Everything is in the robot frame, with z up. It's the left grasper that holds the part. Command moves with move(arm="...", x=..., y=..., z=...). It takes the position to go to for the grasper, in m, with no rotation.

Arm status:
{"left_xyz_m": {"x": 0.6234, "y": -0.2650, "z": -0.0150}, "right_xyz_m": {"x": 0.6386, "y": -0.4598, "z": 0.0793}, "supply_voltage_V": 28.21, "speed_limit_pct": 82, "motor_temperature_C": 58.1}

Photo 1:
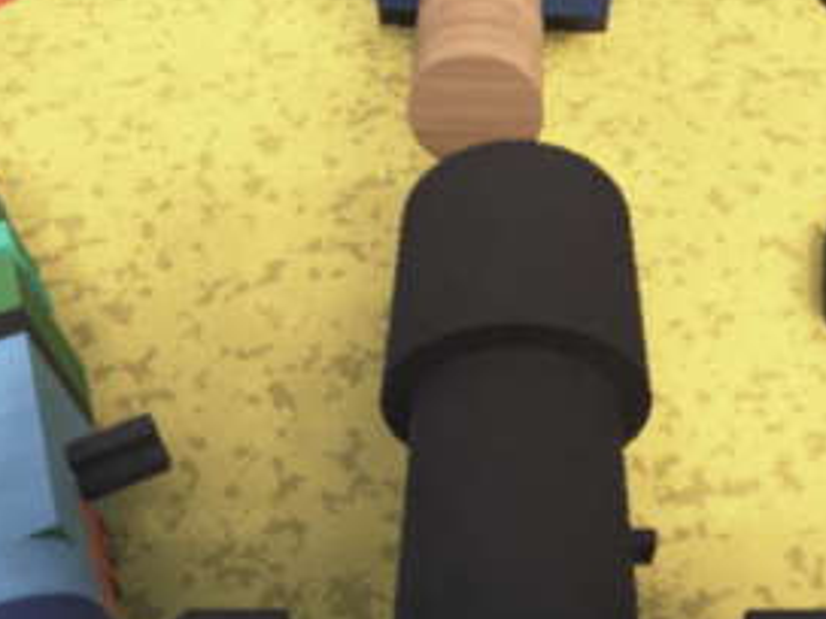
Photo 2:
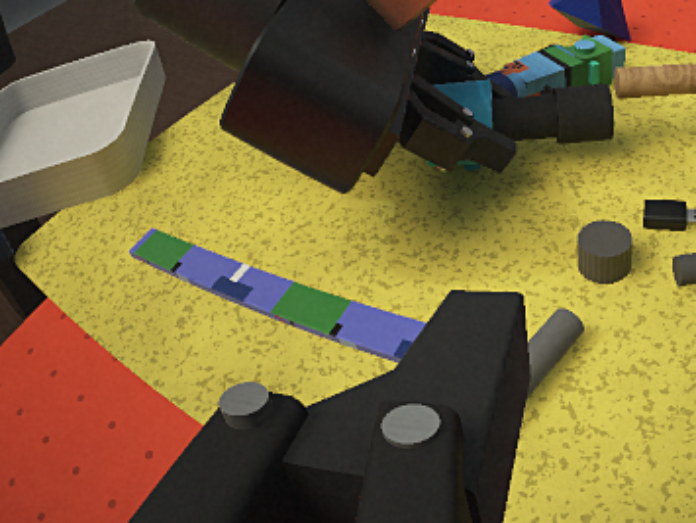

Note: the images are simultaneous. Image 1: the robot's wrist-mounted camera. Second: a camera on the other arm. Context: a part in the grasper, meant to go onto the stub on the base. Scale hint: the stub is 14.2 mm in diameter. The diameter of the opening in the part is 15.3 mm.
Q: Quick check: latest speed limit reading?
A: 82%
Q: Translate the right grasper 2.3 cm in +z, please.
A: move(arm="right", x=0.6386, y=-0.4598, z=0.1023)
